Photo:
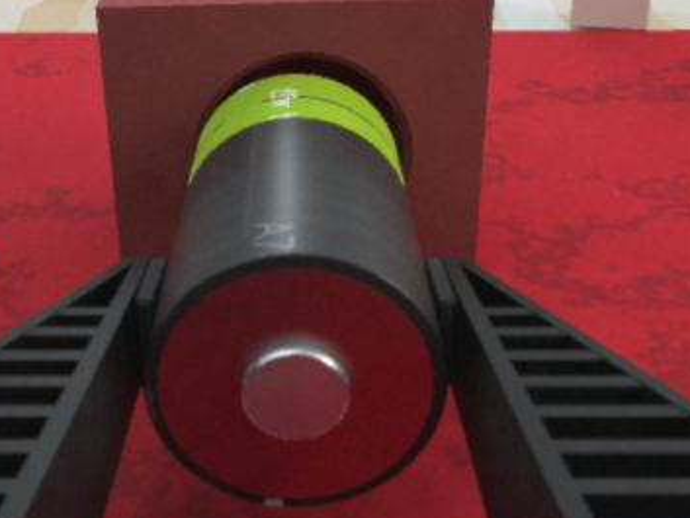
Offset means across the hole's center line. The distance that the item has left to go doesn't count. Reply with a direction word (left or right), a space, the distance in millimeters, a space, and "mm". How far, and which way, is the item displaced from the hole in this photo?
left 1.4 mm

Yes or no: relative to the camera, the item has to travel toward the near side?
Yes

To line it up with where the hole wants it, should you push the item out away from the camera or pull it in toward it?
Pull in

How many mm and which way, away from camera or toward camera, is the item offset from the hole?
0.7 mm away from the camera.

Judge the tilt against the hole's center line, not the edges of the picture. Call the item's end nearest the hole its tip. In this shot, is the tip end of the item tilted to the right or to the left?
It's tilted to the right.

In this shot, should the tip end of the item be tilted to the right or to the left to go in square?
It should be tilted to the left.
